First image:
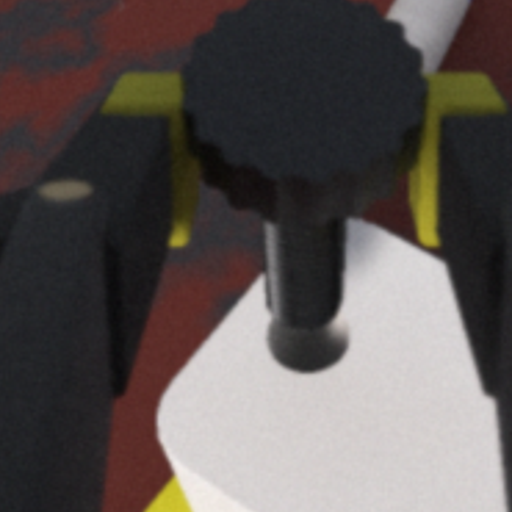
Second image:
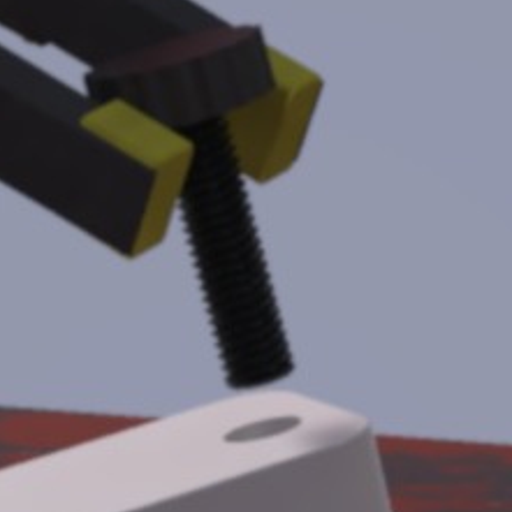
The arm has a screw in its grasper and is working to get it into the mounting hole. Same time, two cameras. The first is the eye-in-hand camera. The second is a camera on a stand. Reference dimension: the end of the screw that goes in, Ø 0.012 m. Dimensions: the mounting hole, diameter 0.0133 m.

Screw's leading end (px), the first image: (304, 299)
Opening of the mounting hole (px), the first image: (308, 335)
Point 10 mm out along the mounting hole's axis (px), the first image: (305, 306)
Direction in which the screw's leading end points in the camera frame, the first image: [0.00, 0.70, 0.72]
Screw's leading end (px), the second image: (261, 377)
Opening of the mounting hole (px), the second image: (262, 429)
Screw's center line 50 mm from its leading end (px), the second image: (177, 74)
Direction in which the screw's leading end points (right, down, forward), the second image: [0.26, 0.92, 0.30]
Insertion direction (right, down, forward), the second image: [0.23, 0.94, 0.26]
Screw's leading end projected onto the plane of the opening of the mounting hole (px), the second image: (273, 428)
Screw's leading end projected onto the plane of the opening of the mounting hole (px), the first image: (307, 325)
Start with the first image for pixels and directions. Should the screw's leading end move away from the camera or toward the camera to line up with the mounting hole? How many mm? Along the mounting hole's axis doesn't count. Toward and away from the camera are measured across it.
Toward, 2 mm
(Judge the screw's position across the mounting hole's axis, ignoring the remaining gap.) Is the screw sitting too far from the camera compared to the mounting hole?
Yes
